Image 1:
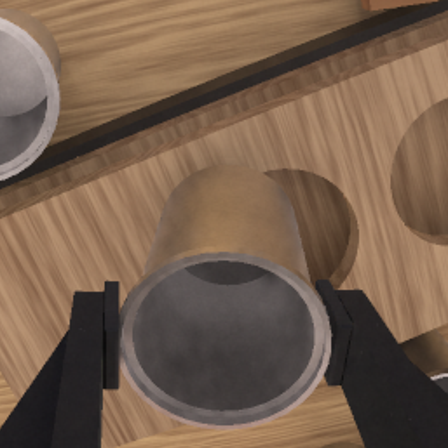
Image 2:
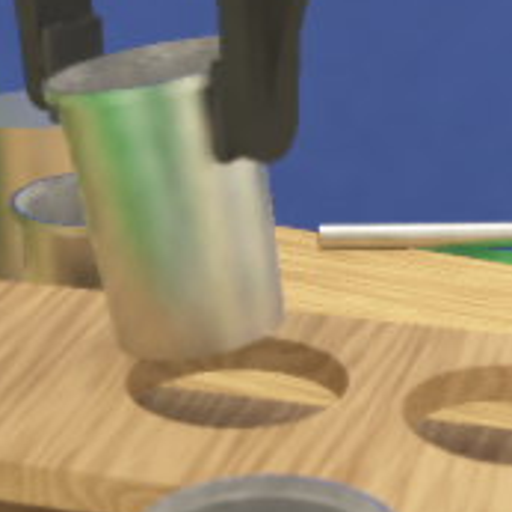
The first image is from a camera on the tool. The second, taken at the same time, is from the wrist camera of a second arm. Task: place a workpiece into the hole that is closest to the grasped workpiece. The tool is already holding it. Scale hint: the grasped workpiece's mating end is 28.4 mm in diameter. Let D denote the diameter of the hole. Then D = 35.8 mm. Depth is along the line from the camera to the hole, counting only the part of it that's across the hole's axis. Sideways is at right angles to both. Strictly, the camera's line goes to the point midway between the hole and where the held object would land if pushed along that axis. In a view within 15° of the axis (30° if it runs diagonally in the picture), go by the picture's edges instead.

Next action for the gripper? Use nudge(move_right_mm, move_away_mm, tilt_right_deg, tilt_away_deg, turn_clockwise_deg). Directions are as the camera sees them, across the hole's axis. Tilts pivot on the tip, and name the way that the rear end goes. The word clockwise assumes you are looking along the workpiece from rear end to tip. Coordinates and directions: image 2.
nudge(5.7, -12.9, 9, -3, 0)

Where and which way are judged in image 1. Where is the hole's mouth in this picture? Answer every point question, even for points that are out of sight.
[281, 246]

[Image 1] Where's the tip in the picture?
[228, 228]

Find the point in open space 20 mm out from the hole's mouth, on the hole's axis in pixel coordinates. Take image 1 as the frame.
[302, 287]

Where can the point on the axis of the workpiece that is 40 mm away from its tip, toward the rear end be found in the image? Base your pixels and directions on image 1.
[223, 335]

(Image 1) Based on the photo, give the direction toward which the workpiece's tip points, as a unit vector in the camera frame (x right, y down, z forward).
[0.18, -0.41, 0.89]

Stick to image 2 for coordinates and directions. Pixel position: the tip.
[200, 326]

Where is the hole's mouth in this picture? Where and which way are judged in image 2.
[236, 379]

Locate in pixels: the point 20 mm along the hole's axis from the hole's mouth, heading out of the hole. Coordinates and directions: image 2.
[235, 259]

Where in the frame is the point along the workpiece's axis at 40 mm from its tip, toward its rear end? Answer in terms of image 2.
[154, 85]

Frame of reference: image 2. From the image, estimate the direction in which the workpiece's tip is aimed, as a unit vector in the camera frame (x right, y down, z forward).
[0.18, 0.90, 0.41]

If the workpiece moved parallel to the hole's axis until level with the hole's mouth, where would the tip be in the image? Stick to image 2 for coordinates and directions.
[201, 347]

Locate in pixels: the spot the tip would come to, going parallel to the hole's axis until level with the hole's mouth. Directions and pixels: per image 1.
[225, 221]

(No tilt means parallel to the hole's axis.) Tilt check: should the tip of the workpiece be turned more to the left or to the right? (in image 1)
left
